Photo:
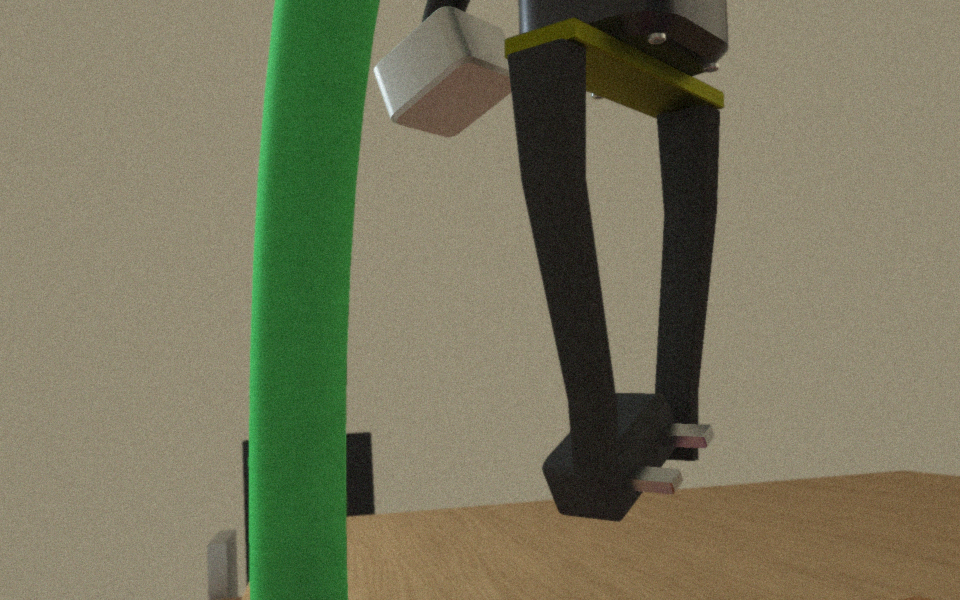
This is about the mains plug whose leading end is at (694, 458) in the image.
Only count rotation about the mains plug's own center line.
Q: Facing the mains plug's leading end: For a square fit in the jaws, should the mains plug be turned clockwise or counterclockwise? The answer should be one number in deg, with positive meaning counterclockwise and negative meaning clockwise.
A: -29
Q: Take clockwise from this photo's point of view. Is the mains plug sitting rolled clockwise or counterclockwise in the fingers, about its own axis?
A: Counterclockwise
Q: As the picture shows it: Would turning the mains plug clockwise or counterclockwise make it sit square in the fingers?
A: Clockwise
